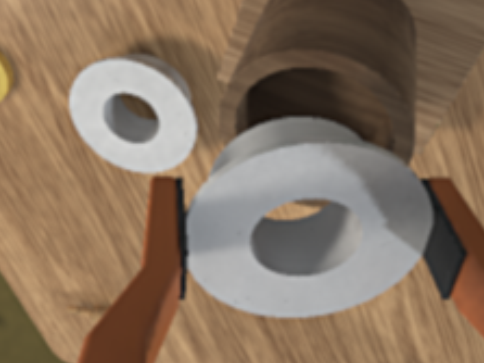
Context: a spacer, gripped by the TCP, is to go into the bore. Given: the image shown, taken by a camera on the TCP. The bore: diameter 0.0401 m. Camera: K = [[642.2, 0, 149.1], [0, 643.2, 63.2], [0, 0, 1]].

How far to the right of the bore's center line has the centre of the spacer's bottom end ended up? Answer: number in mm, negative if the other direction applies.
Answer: -1.9

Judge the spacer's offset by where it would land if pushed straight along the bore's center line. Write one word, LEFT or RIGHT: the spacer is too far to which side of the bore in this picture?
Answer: LEFT
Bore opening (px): (311, 134)
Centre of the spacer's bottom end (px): (290, 183)
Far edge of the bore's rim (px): (296, 191)
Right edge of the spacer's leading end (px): (372, 187)
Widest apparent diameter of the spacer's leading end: 168 px
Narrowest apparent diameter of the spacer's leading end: 121 px
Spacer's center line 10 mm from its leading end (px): (299, 214)
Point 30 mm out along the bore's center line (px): (292, 213)
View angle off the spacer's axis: 44°
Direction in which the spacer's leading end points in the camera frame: [-0.01, -0.54, 0.84]
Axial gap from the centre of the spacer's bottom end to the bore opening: 17.5 mm
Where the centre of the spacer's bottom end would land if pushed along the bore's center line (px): (301, 140)
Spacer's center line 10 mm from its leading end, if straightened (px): (283, 211)
